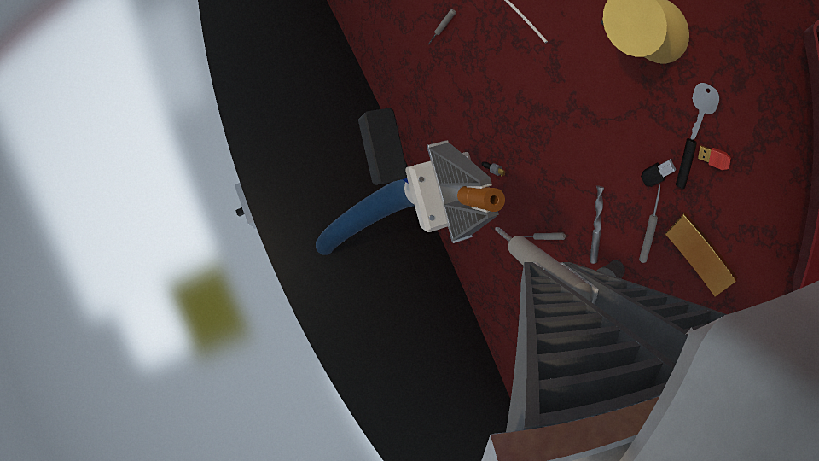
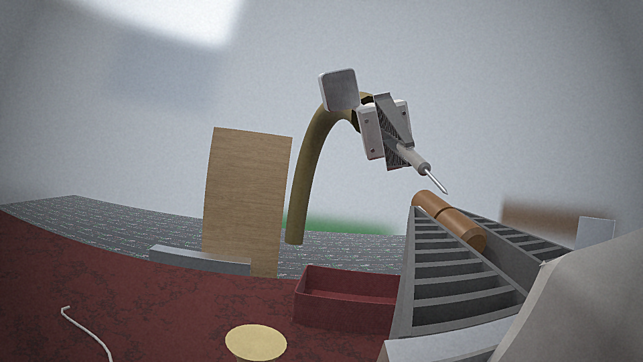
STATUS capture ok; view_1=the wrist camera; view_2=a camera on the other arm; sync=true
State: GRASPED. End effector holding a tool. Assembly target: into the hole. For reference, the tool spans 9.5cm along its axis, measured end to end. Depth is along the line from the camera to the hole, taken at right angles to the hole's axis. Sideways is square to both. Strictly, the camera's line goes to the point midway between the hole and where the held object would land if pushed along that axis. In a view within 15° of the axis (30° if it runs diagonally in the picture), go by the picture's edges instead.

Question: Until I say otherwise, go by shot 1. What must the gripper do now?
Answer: Tilt the tool's back end 6° up in the image and 8° farther from the camera, pivoting on its tip. Shift the tool 15.2 mm up in the image and 3.8 mm closer to the camera. Then slide it straight in.
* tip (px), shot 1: (495, 227)
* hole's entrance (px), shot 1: (494, 200)
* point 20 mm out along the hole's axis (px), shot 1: (511, 202)
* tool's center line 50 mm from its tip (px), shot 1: (528, 254)
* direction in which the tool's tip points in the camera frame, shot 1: [-0.02, -0.23, 0.97]
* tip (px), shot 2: (447, 194)
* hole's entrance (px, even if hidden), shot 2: (423, 202)
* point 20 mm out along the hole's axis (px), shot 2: (410, 191)
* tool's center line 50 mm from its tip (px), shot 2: (418, 162)
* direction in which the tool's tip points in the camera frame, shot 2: [-0.03, 0.40, -0.91]
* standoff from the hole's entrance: 2.4 mm
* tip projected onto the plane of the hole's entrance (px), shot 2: (449, 195)
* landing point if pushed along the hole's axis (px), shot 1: (493, 227)

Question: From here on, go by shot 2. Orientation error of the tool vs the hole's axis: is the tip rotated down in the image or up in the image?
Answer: down

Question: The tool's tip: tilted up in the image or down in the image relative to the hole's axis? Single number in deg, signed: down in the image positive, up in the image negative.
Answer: +9

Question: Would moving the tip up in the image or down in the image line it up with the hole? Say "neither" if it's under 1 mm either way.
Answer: down

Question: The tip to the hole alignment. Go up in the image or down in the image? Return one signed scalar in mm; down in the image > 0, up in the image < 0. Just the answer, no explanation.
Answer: +10.9
